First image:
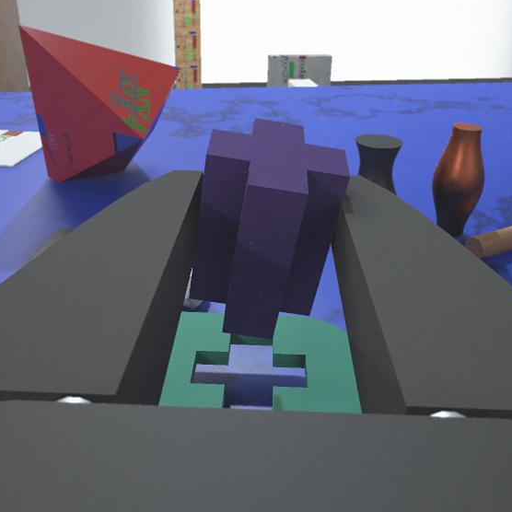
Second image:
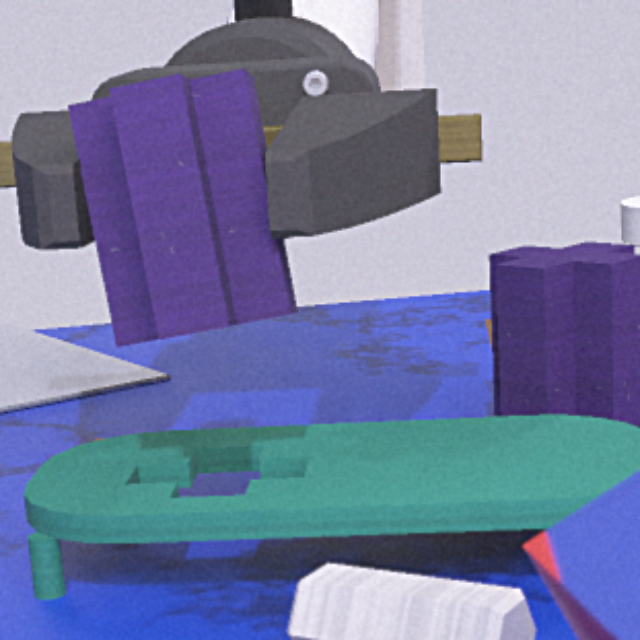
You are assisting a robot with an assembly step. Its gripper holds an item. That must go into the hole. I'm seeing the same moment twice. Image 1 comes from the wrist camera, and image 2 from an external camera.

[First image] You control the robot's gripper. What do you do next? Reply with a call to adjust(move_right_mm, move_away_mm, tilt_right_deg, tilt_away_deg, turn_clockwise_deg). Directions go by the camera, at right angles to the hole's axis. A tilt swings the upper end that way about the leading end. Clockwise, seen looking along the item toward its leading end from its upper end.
adjust(0.2, 0.1, -8, 10, 0)
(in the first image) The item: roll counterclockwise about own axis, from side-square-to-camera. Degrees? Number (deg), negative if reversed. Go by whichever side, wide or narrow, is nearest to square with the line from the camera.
5
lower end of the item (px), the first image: (250, 290)
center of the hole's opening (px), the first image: (249, 368)
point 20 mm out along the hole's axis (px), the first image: (251, 302)
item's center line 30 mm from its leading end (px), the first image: (271, 186)
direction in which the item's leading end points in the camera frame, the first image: [-0.15, 0.84, 0.52]
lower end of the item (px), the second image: (208, 329)
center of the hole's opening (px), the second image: (219, 470)
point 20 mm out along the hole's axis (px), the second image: (209, 351)
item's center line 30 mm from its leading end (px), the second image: (172, 143)
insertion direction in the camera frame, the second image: [0.06, 0.96, 0.28]
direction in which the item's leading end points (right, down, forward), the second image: [0.19, 0.98, 0.11]
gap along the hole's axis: 23.5 mm
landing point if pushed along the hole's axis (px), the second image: (220, 470)
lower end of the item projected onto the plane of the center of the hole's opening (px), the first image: (249, 368)
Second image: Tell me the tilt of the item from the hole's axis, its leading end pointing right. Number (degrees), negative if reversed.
6
